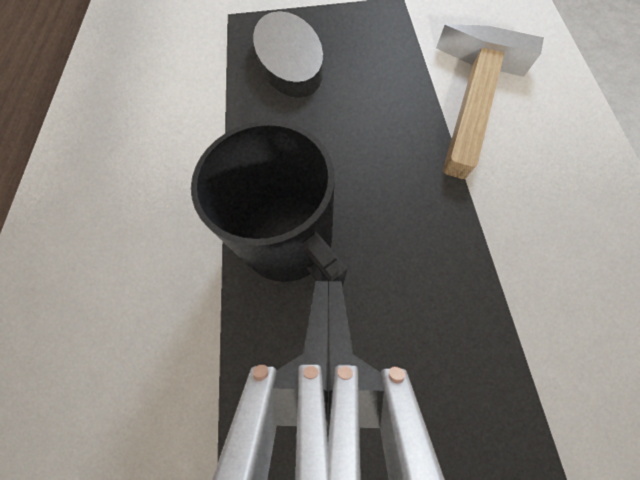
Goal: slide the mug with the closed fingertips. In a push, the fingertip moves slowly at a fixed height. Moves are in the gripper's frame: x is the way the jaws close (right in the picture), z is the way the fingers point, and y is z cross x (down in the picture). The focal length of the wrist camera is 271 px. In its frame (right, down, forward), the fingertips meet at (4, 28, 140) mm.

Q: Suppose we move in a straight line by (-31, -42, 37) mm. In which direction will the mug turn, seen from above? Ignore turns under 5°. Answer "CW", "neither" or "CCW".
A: neither

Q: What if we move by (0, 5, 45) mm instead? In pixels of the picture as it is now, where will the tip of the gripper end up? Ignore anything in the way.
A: (328, 265)

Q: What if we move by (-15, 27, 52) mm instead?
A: (307, 287)

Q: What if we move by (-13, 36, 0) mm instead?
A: (305, 349)

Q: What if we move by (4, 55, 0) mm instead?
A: (335, 374)
